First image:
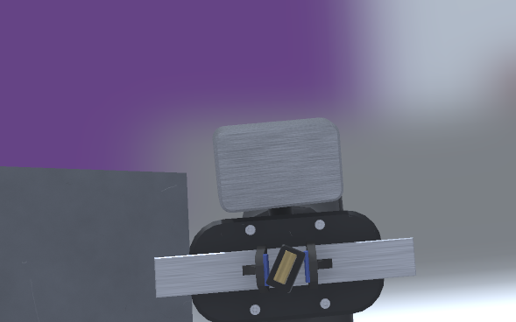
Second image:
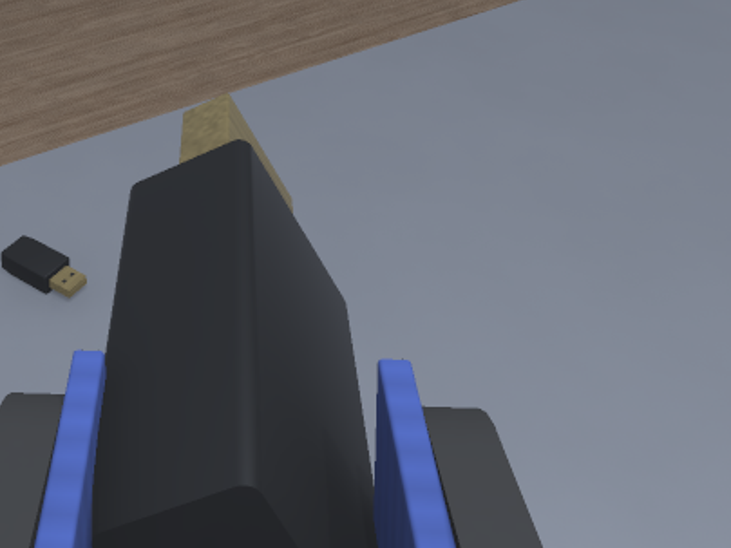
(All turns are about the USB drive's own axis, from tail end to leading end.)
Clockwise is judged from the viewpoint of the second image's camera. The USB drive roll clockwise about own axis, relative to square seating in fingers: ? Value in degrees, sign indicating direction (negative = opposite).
-27.1
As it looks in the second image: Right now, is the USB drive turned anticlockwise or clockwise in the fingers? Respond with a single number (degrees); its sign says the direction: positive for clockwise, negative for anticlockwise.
-27.1
